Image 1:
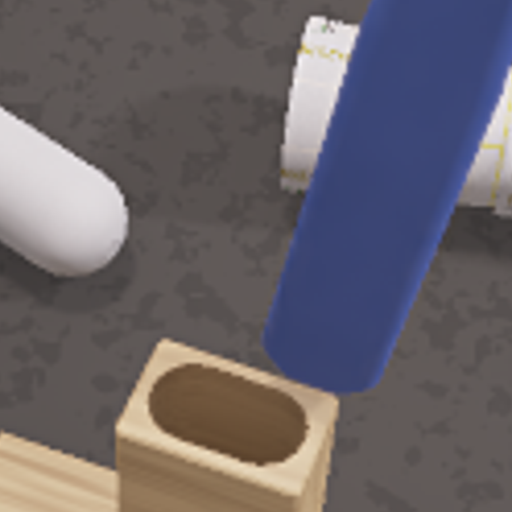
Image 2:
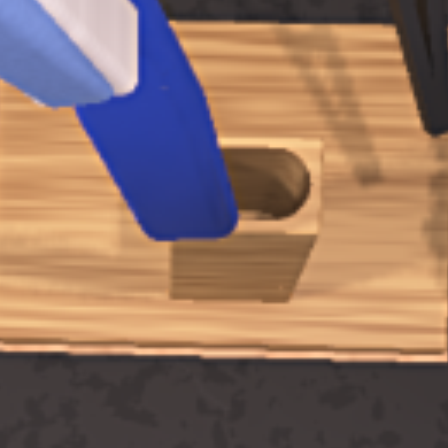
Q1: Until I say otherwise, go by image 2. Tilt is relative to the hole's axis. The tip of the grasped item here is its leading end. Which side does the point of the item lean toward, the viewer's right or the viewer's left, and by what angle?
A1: The viewer's right, 7°
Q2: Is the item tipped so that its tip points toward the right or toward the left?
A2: Its tip points toward the right.
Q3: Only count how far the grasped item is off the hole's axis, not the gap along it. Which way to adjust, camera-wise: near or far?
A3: Far.
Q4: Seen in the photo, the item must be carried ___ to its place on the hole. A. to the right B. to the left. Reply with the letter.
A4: A
